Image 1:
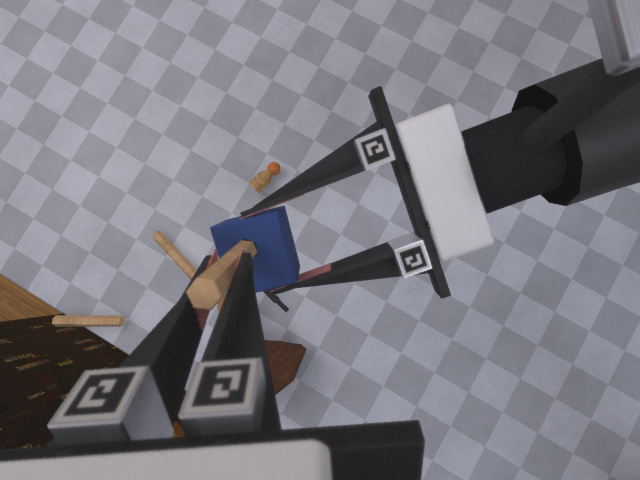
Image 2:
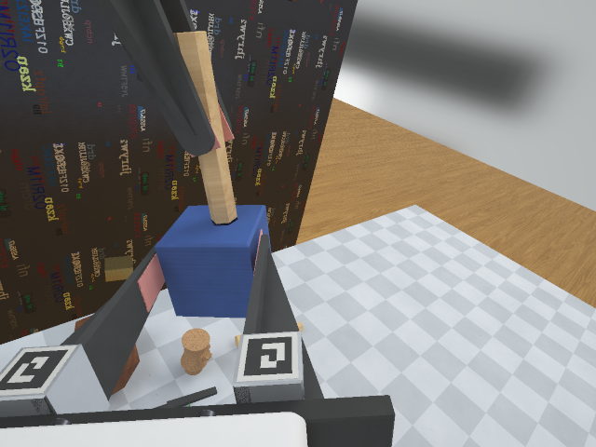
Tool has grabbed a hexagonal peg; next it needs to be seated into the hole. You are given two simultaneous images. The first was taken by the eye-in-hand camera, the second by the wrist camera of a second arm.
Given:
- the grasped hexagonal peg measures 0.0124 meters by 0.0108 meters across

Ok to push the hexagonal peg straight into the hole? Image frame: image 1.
No. Turn the hexagonal peg 8 deg clockwise, as seen from its rear end. Then push it straight in.
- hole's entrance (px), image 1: (246, 250)
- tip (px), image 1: (246, 250)
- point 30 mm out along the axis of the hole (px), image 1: (234, 262)
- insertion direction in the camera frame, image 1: [-0.01, -0.17, 0.99]
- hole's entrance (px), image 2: (224, 219)
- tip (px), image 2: (224, 218)
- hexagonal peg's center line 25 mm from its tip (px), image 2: (214, 168)
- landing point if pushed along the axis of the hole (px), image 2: (224, 219)
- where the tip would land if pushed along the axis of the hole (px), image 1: (246, 250)
